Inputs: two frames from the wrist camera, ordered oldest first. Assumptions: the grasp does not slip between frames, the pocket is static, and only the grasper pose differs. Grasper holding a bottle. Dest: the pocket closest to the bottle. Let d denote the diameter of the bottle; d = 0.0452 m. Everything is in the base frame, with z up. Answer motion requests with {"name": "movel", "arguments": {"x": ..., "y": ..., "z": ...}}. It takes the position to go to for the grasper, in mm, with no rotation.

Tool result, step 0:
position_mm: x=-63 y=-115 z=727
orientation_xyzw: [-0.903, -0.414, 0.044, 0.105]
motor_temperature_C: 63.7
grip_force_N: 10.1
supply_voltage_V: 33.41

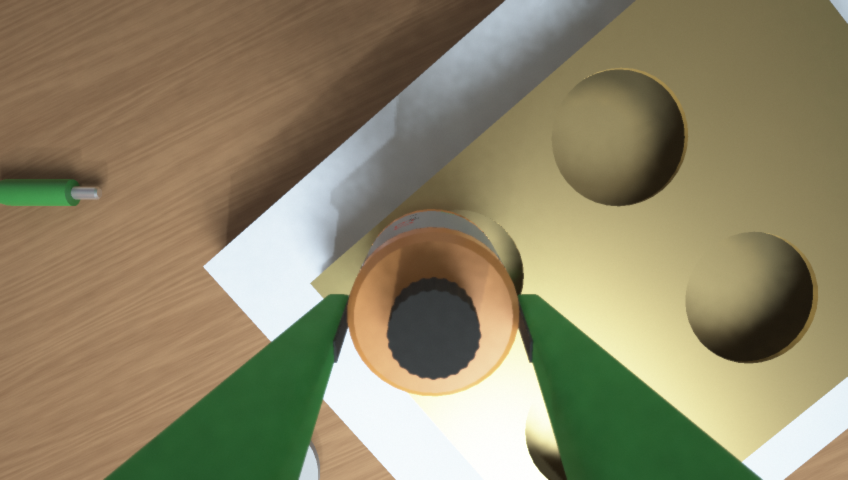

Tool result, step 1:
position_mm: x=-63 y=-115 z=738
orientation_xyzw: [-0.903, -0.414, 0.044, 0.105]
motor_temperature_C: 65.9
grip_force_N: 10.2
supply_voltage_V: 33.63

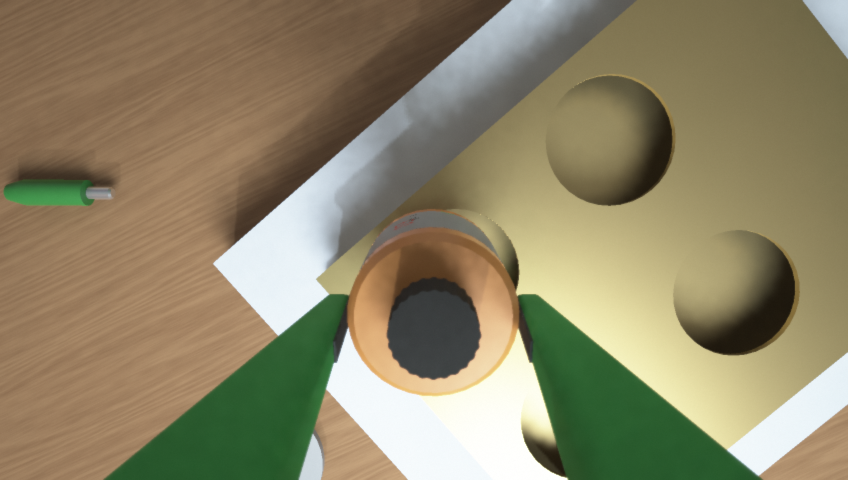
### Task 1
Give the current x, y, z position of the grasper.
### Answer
x=-63 y=-115 z=738
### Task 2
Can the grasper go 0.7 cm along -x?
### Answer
{"name": "movel", "arguments": {"x": -70, "y": -115, "z": 738}}
